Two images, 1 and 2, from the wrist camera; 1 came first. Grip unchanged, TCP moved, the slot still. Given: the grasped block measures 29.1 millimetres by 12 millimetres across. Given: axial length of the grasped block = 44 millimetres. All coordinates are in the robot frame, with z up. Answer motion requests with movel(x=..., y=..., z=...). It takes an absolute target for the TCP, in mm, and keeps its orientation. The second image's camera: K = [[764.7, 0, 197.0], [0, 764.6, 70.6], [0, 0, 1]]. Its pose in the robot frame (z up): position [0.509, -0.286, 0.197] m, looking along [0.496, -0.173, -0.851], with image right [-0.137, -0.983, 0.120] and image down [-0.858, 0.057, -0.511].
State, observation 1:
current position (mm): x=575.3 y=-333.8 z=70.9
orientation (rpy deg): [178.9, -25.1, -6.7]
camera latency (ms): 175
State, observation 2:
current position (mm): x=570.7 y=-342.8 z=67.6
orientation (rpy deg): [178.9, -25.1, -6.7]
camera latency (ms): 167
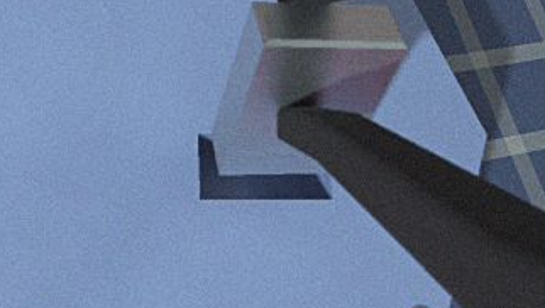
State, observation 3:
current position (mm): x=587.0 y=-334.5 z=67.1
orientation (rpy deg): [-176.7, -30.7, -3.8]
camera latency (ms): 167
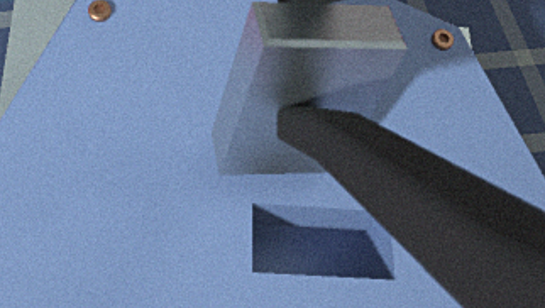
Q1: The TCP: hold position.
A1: movel(x=587.0, y=-334.5, z=67.1)
